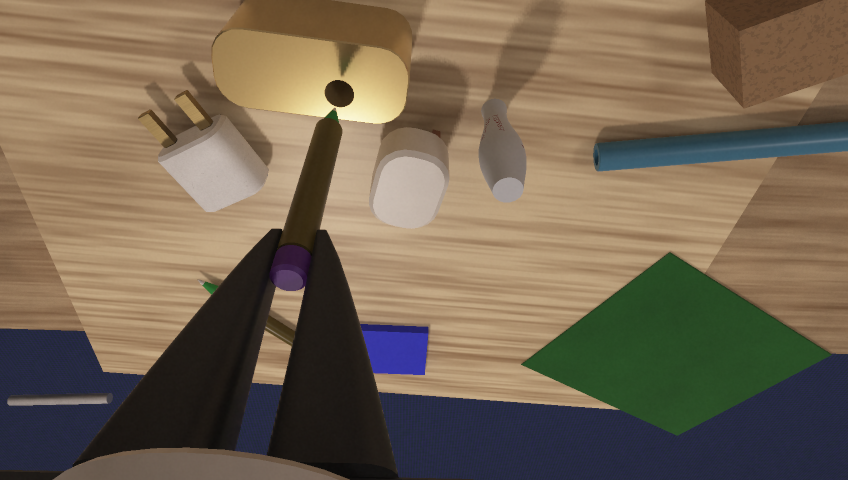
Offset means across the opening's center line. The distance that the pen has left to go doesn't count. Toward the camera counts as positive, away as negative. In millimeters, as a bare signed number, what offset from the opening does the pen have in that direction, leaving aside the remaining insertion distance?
-0.8

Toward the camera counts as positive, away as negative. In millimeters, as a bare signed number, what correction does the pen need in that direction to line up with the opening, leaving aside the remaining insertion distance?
0.8

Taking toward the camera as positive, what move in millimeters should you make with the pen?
0.8 mm
